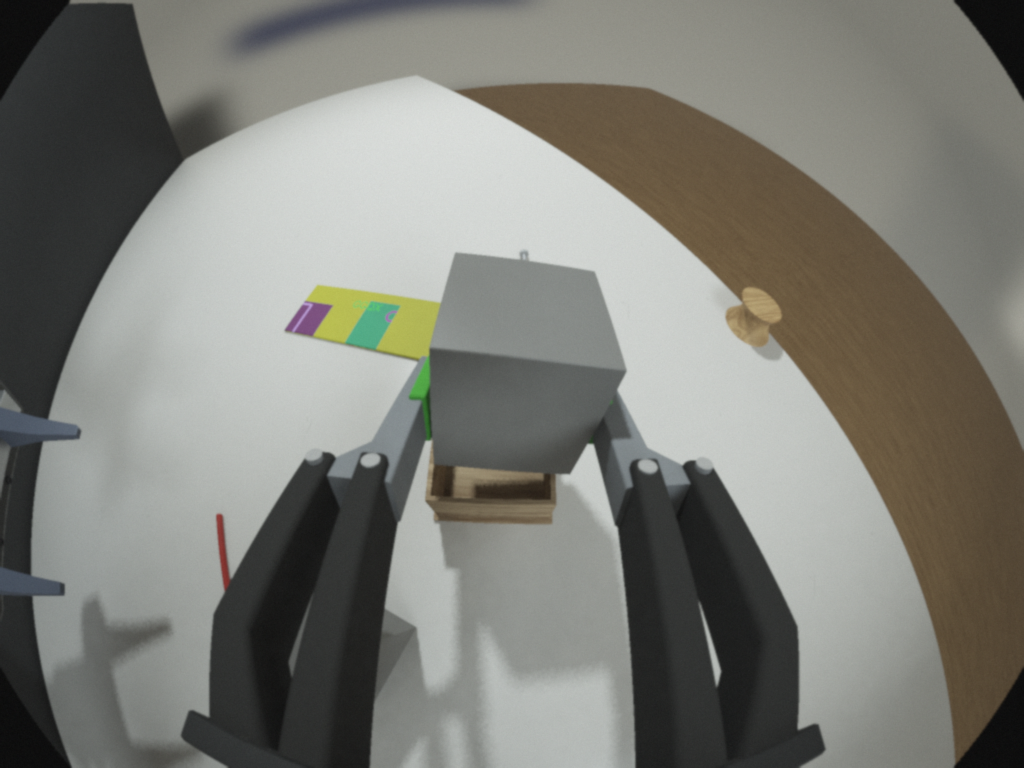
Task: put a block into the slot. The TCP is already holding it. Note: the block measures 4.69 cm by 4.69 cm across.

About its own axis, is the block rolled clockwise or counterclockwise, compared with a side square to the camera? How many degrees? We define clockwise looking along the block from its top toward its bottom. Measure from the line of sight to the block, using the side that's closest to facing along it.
9 deg counterclockwise
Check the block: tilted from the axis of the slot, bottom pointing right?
no
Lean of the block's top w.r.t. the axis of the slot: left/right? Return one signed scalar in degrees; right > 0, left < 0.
8
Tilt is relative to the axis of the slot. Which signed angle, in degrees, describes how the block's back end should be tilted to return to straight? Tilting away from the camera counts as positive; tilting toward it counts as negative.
-10°
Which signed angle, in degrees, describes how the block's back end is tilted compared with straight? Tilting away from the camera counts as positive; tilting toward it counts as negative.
+10°
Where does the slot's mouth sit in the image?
(492, 443)
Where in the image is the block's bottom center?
(504, 416)
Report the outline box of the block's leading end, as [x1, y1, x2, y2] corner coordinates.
[433, 365, 569, 475]
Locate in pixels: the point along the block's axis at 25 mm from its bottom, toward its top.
(514, 369)
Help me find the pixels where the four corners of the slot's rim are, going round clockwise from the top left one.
(442, 392), (547, 395), (551, 499), (430, 495)
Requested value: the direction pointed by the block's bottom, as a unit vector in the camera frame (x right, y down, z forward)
[-0.15, 0.67, 0.73]
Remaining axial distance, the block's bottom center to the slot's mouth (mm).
19.7 mm
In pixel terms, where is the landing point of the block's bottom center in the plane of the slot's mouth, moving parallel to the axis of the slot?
(504, 437)
